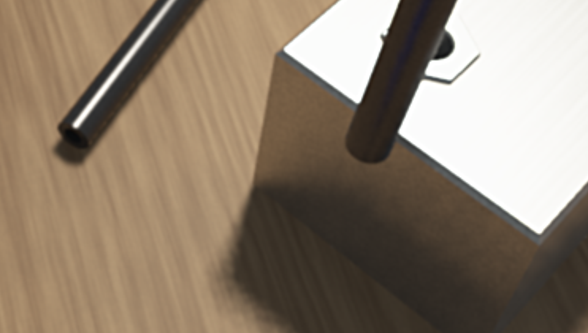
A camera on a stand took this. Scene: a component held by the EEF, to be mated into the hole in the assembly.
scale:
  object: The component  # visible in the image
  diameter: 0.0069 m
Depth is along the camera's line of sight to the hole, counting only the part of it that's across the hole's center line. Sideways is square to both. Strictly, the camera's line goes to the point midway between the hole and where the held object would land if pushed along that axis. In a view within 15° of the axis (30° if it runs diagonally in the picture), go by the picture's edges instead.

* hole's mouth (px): (430, 41)
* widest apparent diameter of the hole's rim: 46 px
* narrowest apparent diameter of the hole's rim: 34 px
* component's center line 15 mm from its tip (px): (393, 82)
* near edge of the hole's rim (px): (425, 58)
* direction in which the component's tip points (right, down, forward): [-0.07, 0.60, 0.79]
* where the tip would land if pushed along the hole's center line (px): (364, 155)
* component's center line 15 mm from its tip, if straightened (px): (386, 81)
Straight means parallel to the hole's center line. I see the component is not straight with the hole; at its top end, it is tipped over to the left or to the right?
It is tipped to the right.
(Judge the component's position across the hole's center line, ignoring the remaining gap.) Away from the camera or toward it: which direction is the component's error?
Toward the camera.
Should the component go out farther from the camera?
Yes
